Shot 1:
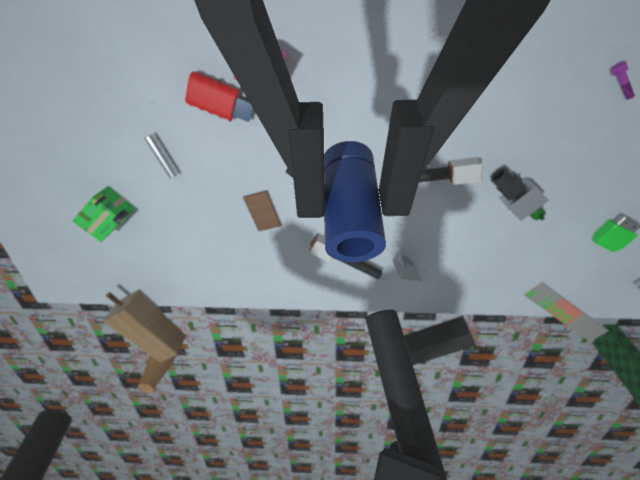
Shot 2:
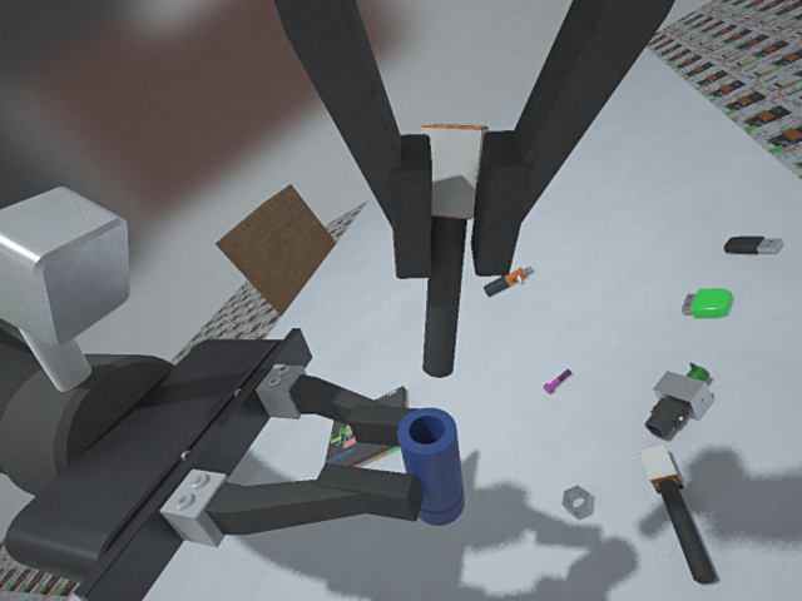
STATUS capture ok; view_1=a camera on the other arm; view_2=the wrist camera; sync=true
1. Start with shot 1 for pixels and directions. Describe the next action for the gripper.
Swing the grasped rod's rear end 9° left and 9° to the near side, pivoting on its leading end. Shift the grasped rod 5.6 mm left and 5.3 mm to the near side. Then guide it straight in.
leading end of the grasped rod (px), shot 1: (380, 313)
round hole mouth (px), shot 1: (355, 247)
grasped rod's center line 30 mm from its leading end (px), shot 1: (411, 423)
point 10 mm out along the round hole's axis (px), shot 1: (357, 275)
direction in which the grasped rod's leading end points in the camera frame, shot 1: [-0.20, -0.89, 0.41]
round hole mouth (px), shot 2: (426, 429)
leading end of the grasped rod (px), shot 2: (437, 370)
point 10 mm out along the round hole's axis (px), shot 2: (423, 408)
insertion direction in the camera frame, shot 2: [0.15, 0.84, 0.52]
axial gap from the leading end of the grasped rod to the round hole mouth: 20.9 mm
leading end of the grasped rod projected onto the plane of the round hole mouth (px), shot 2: (444, 417)
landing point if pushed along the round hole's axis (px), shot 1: (373, 253)
